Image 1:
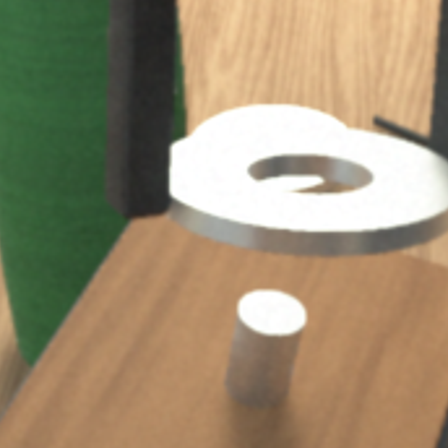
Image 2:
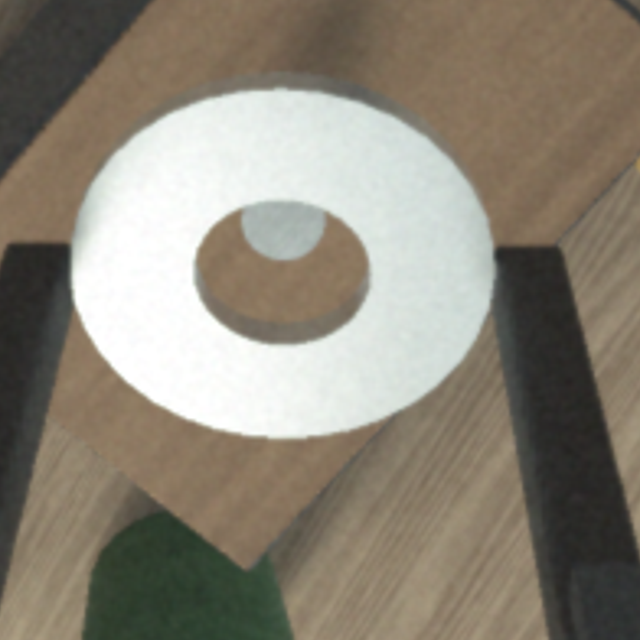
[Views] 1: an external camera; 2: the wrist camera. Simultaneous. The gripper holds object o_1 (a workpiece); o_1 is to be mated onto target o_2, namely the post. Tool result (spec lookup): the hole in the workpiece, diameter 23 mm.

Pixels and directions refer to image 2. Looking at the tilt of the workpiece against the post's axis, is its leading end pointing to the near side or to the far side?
near side
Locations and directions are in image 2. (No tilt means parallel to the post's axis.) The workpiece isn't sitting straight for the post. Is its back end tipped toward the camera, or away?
Away
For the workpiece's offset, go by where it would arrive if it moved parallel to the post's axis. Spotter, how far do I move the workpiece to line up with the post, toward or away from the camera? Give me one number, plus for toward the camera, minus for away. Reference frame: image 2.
-5 mm
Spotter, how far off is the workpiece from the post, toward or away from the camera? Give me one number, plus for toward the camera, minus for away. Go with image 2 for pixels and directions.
+5 mm
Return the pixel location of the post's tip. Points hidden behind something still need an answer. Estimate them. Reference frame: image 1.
(272, 312)
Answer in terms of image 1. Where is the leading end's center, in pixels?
(308, 199)
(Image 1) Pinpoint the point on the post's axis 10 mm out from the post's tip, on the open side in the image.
(281, 270)
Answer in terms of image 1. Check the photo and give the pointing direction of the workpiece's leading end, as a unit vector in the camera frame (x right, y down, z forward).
[-0.07, 0.95, 0.32]
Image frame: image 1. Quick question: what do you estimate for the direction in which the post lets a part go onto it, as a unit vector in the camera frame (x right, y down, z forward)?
[-0.20, 0.82, 0.53]
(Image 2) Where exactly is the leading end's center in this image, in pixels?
(282, 252)
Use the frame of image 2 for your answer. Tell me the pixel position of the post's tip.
(283, 220)
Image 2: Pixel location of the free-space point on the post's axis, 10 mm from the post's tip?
(281, 241)
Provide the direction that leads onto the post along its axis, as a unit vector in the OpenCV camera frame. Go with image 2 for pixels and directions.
[0.04, -0.19, 0.98]
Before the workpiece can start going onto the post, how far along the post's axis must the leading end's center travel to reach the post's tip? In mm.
30 mm
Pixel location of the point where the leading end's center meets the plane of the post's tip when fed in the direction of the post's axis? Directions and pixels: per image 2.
(286, 188)
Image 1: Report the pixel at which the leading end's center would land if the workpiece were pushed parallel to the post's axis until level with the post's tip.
(280, 329)
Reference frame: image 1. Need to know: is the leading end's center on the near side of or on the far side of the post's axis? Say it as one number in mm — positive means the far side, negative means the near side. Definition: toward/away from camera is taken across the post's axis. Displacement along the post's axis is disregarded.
-5
